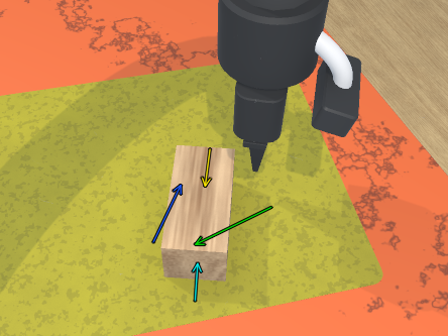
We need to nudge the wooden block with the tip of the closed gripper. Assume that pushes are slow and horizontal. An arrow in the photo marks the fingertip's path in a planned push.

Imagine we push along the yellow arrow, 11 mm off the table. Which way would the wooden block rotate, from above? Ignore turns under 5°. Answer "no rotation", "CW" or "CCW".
no rotation

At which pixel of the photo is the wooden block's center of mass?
[200, 211]

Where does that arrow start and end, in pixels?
From [210, 148] to [205, 186]
